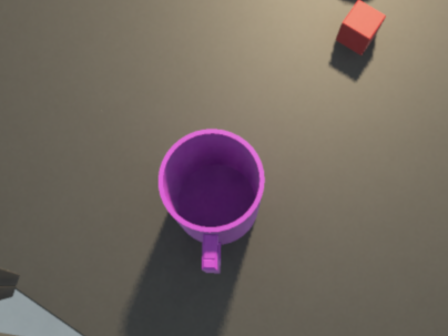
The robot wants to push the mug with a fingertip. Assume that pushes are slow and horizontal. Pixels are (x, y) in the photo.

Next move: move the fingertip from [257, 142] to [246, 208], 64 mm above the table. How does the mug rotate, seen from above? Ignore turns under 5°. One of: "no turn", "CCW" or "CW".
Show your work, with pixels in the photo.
In the photo, it goes mostly down.
The center of mass is at [214, 200]. Projected to the push's height, it's at [213, 195].
The push's line passes right of the center of mass.
Pushing down, right of the center of mass, turns it clockwise.
Answer: CW
